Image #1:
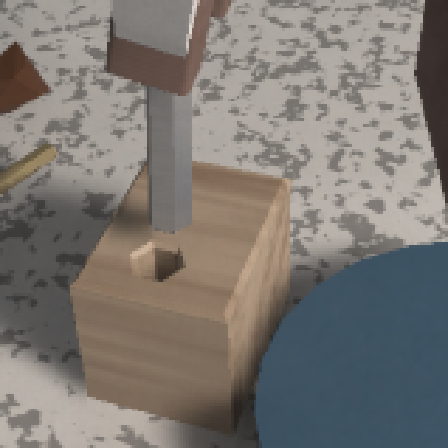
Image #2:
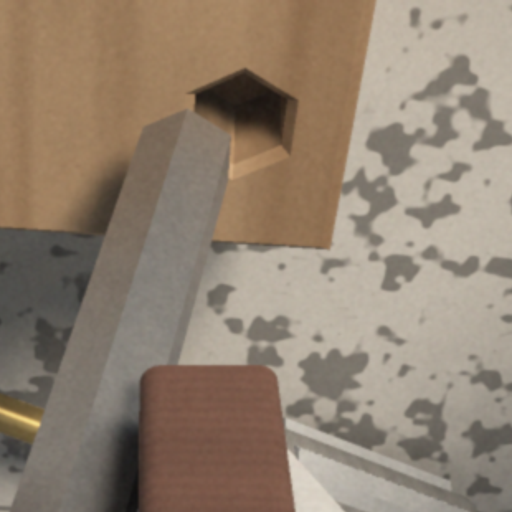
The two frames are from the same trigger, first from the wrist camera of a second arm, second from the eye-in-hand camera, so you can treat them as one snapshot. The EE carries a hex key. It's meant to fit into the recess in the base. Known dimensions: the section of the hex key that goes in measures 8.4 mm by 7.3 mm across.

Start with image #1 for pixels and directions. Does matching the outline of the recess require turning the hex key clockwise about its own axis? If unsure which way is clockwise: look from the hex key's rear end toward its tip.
Yes
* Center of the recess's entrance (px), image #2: (238, 125)
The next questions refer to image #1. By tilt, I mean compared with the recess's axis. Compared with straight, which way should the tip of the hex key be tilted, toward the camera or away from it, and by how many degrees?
Away from the camera, 7°
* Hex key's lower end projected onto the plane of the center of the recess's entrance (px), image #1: (172, 246)
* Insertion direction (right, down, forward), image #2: [0.10, -0.77, 0.63]
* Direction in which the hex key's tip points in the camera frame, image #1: [0.02, 0.87, 0.49]
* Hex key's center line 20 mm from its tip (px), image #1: (168, 127)
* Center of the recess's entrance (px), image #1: (156, 260)
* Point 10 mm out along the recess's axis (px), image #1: (152, 220)
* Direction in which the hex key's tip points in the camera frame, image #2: [0.23, -0.75, 0.61]
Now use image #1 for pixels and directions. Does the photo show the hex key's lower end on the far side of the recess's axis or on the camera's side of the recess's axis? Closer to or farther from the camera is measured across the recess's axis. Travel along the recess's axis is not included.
Far side
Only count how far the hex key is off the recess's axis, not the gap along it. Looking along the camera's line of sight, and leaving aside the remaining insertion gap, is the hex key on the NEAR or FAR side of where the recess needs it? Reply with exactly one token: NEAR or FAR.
FAR
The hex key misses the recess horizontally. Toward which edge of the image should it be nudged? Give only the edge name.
left
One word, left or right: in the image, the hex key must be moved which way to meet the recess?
left
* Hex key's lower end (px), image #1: (170, 222)
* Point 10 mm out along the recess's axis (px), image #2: (236, 196)
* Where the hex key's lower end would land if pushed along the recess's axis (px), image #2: (190, 108)
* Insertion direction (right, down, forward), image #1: [0.08, 0.80, 0.60]
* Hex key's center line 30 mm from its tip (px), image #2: (112, 392)
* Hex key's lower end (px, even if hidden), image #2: (187, 149)
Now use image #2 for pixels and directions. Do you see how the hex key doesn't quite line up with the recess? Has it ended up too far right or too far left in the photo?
It's ended up too far left.
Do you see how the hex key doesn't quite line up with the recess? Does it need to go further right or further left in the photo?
It needs to go further right.
